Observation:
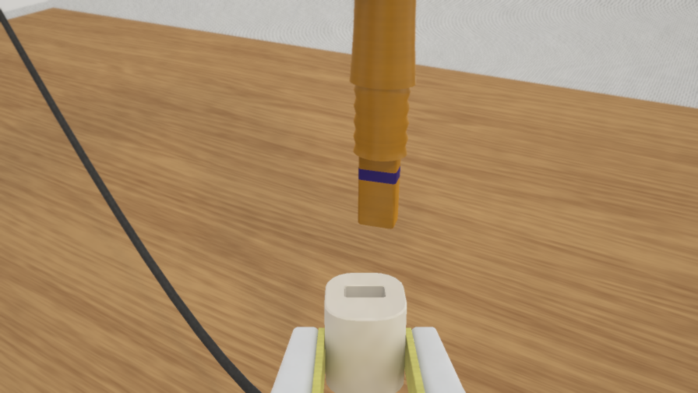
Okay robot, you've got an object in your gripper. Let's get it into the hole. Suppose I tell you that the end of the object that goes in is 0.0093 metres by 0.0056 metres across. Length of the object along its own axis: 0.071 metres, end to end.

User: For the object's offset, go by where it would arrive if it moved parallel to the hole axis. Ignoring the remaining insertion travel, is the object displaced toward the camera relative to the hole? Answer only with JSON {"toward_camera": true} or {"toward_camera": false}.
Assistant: {"toward_camera": false}

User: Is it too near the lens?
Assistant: No

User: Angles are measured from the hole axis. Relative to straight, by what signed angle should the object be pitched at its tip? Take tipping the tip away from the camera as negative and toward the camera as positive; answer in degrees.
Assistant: +9°

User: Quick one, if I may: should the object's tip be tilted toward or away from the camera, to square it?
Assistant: Toward

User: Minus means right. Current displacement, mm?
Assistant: -3 mm

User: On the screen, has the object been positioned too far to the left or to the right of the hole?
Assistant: It has been positioned too far to the right.

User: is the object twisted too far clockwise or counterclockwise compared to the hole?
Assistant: clockwise

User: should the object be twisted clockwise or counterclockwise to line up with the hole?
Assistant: counterclockwise
